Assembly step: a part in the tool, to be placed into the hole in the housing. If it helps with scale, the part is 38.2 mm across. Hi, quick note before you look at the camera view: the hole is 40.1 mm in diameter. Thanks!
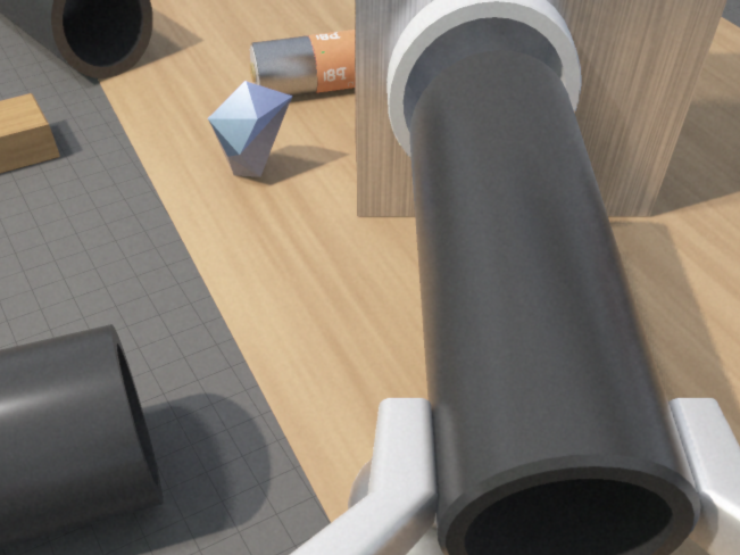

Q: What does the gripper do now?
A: It's lined up and straight, so guide it straight in.
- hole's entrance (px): (483, 100)
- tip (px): (489, 131)
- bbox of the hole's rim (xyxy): [403, 18, 565, 170]
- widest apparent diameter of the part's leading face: 167 px
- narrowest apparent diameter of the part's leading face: 143 px
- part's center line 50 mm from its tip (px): (515, 268)
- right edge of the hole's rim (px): (565, 78)
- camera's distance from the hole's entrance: 20.9 cm
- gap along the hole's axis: 13.7 mm
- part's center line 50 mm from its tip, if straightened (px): (515, 269)
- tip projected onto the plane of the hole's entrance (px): (484, 100)
